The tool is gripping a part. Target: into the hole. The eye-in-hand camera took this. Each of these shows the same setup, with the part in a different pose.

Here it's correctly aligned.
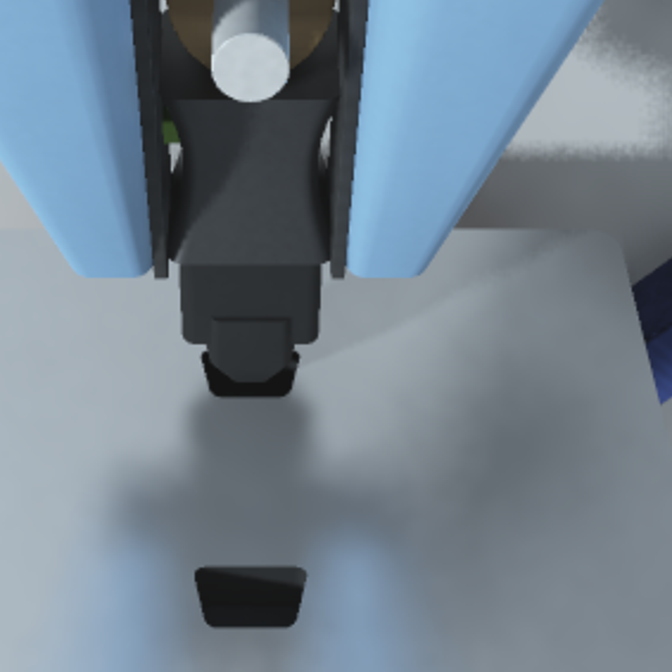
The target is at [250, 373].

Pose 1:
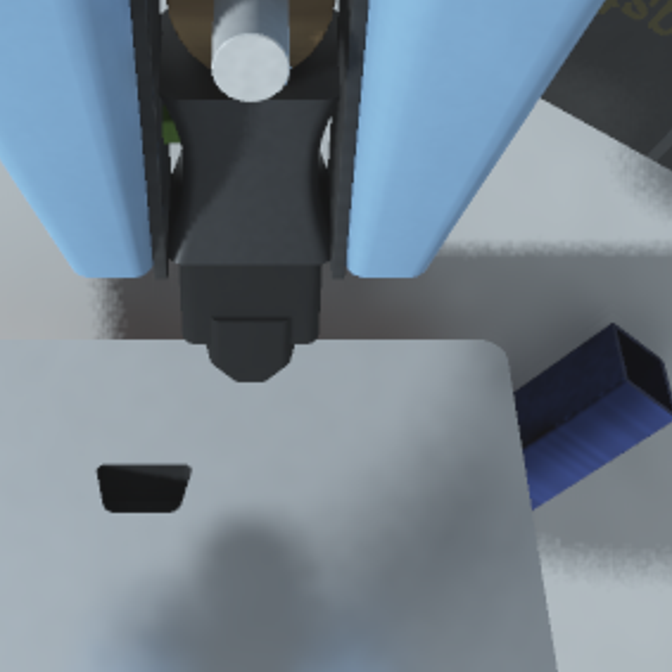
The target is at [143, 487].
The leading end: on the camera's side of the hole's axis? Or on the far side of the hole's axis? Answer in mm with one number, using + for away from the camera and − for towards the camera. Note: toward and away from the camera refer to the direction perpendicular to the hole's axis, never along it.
3.5
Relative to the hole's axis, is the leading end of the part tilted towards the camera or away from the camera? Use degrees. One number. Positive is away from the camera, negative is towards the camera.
0
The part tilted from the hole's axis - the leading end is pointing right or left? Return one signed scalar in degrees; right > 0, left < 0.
0
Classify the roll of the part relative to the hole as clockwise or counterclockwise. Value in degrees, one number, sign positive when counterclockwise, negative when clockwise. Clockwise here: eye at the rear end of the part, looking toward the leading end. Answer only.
0
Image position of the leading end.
[250, 371]
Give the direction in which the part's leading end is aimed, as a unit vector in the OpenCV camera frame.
[0.00, 0.63, 0.77]
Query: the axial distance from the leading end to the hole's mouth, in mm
10.2

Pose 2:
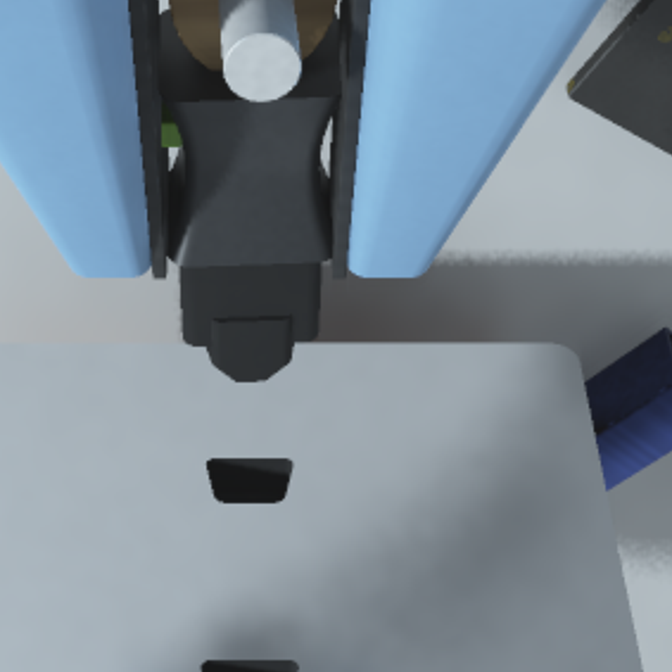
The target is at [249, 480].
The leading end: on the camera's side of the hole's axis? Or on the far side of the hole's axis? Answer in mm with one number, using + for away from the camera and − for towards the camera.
-3.8
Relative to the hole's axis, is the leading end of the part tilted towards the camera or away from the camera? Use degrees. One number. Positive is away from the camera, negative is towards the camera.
0
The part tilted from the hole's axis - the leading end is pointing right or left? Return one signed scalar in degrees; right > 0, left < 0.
0
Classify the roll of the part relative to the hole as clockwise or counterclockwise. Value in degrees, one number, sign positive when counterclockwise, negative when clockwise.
3
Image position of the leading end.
[250, 371]
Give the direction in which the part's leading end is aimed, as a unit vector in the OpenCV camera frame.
[0.00, 0.63, 0.77]
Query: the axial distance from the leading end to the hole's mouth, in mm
18.1

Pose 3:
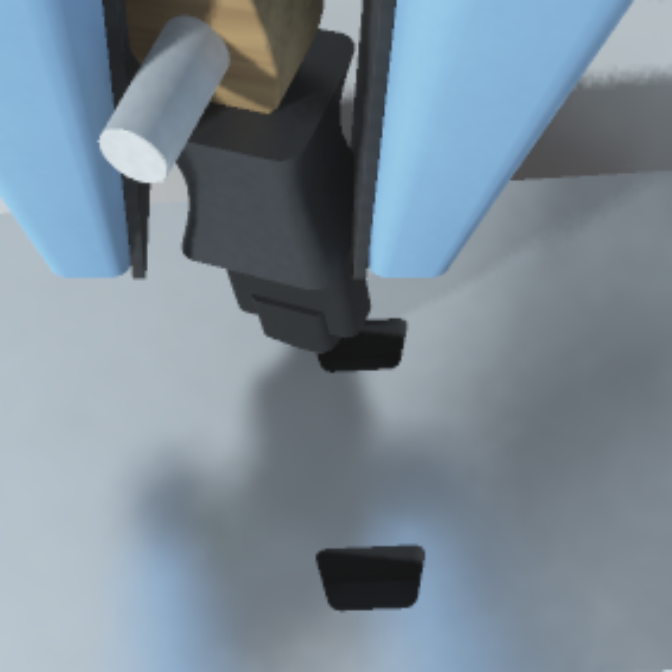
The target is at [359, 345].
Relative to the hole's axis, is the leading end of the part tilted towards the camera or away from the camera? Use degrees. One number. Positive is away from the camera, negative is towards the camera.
6
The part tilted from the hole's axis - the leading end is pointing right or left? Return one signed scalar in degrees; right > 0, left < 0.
6
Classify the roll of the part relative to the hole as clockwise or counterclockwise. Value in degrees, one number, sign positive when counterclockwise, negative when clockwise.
-25
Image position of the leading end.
[313, 339]
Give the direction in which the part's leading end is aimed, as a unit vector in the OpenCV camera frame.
[0.19, 0.45, 0.87]
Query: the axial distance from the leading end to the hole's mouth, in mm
1.1
